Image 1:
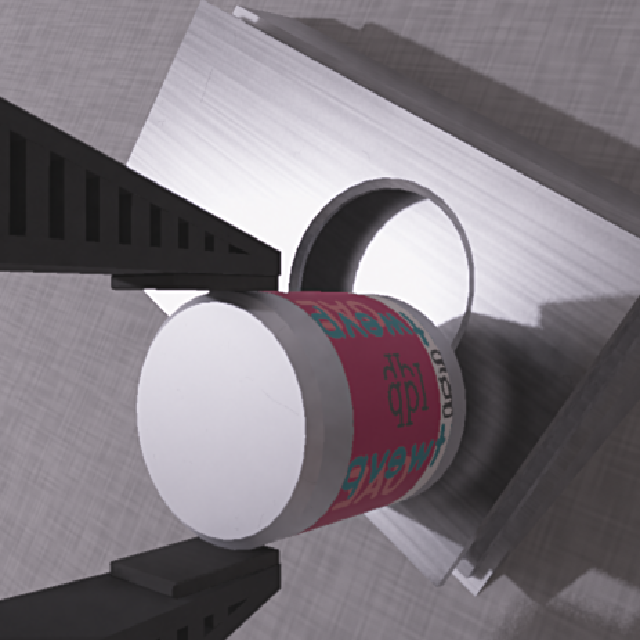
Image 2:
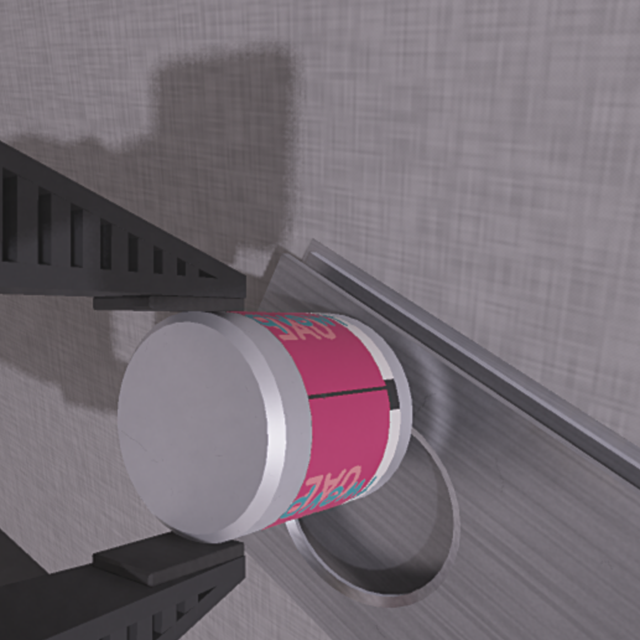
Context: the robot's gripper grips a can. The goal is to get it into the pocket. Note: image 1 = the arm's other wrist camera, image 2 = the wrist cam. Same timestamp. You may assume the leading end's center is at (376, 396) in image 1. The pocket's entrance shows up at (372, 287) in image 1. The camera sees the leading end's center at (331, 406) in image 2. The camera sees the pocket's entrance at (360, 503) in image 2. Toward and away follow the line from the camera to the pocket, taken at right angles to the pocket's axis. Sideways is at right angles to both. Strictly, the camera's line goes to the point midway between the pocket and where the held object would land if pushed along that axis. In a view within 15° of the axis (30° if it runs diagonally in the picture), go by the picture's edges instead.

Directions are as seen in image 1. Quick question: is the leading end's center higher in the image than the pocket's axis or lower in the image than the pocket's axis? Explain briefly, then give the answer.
Leading end at (376, 396), pocket at (372, 287)
Gap along the axis ≈ 3.2 mm
Pushed straight in, it lands at (384, 396)
Its miss has a component of 107.5 px down in the image
Scale that way ≈ 4.74 px/mm
Offset = 107.5 / 4.74 = 22.7 mm
Answer: lower
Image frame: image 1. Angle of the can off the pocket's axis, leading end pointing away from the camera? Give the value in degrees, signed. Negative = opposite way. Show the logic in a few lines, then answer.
If it were straight, the can would be seen about 34° from end-on
It's seen about 34° from end-on
Its back end leans 34 - 34 = 0°
Answer: 0
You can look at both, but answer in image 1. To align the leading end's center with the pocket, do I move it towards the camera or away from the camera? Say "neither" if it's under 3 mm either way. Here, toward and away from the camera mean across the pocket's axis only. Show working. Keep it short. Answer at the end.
Image 1: leading end at (376, 396), pocket at (372, 287)
Image 2: leading end at (331, 406), pocket at (360, 503)
Let g be the gap along the axis, d the offset away from image 1's camera, and s the offset downward in image 1
s ≈ 22.7 mm
In image 1 it looks -5.1 mm out along the axis: 0.57 g + 0.82 d - 0.09 s = -5.1
In image 2 it looks -4.8 mm out along the axis: 0.59 g - 0.66 d - 0.47 s = -4.8
Solving: g = 3.2 mm, d = -6.0 mm
Answer: away
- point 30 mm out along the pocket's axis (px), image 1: (282, 269)
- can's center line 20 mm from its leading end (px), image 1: (316, 405)
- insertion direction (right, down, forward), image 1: [0.68, 0.10, 0.73]
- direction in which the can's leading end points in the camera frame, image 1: [0.68, 0.01, 0.73]
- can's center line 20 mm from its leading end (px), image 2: (278, 413)
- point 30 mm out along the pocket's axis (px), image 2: (282, 544)
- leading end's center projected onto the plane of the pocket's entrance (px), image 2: (339, 403)
